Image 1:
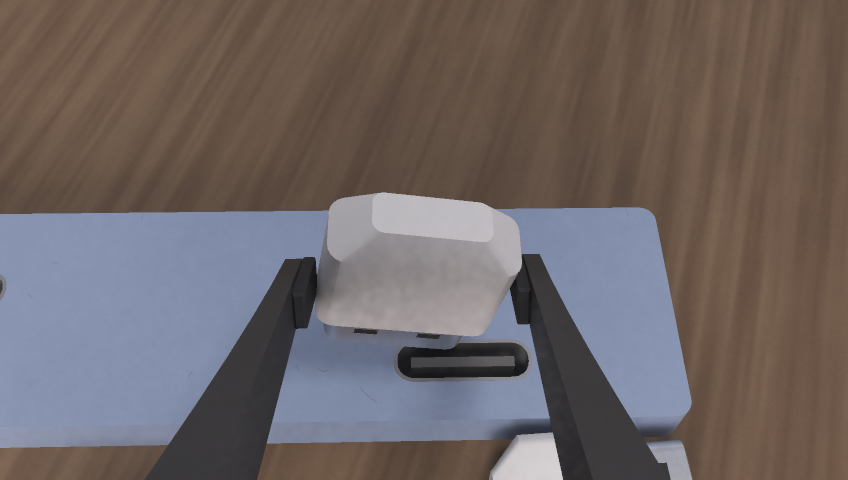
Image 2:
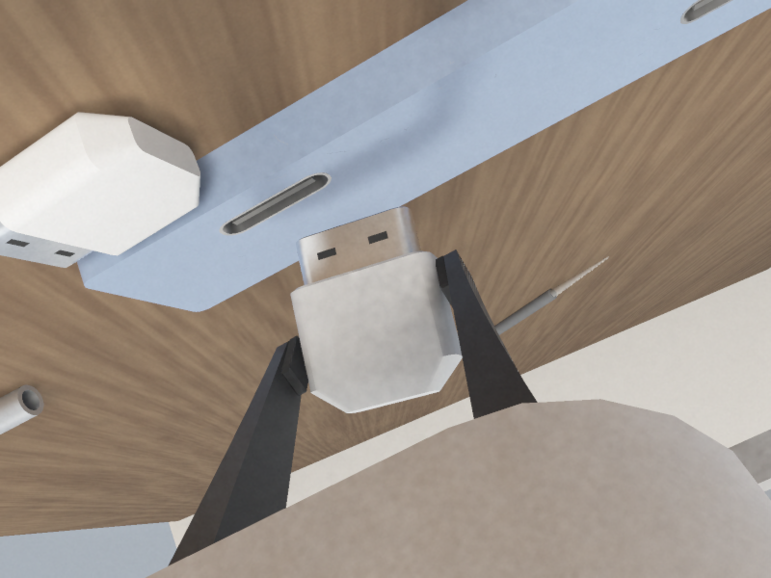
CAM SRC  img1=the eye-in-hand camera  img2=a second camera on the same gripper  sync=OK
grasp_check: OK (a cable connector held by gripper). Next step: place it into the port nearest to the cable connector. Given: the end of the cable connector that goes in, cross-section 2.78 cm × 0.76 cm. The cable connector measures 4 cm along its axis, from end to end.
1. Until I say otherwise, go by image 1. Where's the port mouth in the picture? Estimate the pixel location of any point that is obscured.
(463, 360)
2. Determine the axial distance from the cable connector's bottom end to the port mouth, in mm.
13.7 mm
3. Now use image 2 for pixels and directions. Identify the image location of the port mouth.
(275, 204)
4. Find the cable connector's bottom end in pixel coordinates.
(352, 226)
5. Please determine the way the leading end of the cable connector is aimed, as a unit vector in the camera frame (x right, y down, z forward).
[-0.23, -0.95, 0.22]
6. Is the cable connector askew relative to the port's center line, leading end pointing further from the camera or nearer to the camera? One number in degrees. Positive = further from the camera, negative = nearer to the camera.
-3
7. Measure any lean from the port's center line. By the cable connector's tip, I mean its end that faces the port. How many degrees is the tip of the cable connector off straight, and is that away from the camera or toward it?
3°, toward the camera
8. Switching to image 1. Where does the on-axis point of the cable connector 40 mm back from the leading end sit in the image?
(432, 218)
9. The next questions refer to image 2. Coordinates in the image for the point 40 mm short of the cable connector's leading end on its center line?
(393, 400)
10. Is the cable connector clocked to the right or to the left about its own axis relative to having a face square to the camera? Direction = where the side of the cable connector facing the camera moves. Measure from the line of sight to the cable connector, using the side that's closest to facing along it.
Left
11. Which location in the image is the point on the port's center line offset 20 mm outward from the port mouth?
(305, 279)
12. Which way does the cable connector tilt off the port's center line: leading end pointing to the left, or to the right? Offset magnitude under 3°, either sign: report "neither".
Right
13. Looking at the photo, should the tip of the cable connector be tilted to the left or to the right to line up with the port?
To the left.
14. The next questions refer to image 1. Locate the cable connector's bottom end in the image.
(392, 328)
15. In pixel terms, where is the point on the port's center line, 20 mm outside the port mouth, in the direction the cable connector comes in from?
(468, 317)
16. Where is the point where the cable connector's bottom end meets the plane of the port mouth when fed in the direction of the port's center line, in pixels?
(393, 357)
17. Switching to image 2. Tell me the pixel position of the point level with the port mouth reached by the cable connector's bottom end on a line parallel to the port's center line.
(330, 175)
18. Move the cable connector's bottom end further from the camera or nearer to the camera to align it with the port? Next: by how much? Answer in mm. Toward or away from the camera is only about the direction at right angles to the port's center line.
Further, 3.2 mm
